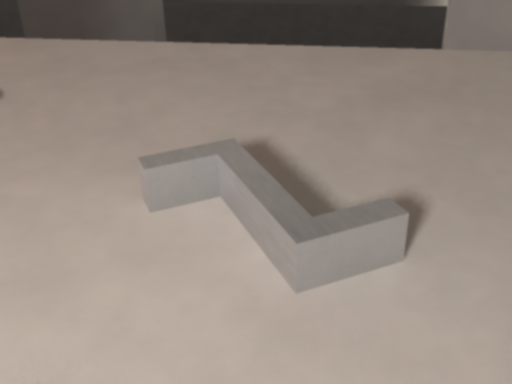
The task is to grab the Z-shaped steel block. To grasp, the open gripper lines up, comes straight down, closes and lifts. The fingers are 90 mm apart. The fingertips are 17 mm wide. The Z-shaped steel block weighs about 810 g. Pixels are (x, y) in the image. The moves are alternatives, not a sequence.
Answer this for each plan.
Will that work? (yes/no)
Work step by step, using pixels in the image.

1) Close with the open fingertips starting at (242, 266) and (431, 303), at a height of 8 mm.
Way in: clear.
The fingers overlap it by 21 mm from their tips.
They meet a corner or a slope.
That's too steep for friction to hold.
Answer: no

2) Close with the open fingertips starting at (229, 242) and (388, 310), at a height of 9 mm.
Way in: clear.
The fingers overlap it by 20 mm from their tips.
They meet a corner or a slope.
That's too steep for friction to hold.
Answer: no
